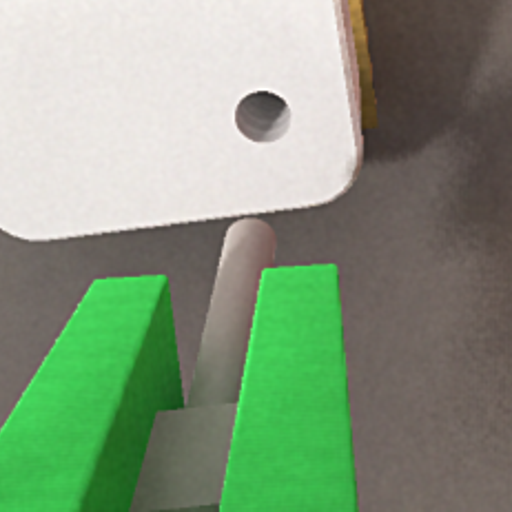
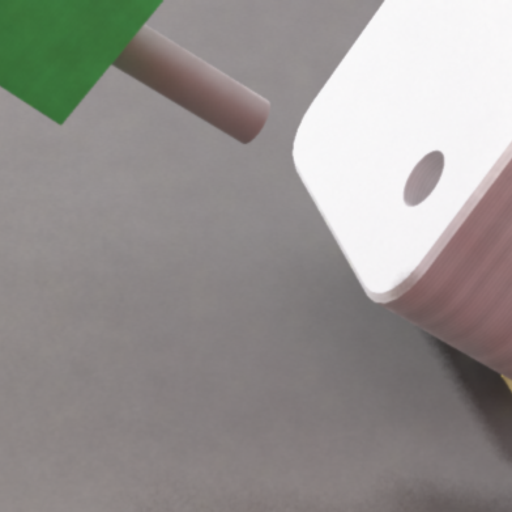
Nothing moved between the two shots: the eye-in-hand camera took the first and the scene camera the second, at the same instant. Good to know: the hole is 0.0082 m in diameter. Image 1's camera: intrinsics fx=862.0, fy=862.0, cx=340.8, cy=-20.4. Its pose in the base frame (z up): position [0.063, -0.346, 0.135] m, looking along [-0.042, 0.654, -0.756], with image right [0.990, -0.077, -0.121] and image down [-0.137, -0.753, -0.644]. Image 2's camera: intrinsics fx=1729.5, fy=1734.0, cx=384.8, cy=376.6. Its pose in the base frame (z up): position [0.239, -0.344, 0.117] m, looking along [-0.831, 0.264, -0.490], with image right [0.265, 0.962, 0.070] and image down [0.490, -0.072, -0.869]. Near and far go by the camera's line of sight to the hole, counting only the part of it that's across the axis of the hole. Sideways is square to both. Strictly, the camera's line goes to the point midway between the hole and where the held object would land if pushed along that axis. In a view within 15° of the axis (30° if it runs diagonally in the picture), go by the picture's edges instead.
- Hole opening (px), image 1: (263, 117)
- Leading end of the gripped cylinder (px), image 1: (251, 240)
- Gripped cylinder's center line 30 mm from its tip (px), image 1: (215, 438)
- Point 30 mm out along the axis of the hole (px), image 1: (238, 234)
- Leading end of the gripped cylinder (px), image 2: (255, 122)
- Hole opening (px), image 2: (423, 178)
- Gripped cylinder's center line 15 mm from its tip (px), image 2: (153, 59)
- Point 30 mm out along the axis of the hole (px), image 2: (233, 59)
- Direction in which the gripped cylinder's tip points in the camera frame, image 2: [0.77, 0.42, 0.49]
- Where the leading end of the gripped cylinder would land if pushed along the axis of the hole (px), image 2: (399, 210)
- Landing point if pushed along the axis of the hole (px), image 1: (267, 150)

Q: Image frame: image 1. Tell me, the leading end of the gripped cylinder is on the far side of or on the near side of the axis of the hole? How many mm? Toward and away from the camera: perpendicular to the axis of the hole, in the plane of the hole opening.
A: Far side, 5 mm

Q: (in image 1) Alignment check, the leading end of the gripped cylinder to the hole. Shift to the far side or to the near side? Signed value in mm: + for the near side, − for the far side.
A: 5

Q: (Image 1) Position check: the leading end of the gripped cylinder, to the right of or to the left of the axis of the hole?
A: Right

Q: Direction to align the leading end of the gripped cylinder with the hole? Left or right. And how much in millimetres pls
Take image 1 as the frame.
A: Left, 1 mm

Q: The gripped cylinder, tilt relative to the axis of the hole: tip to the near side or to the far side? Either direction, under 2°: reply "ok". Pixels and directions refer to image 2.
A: ok

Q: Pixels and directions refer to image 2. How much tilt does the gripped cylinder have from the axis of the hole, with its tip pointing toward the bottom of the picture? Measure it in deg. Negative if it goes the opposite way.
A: 0
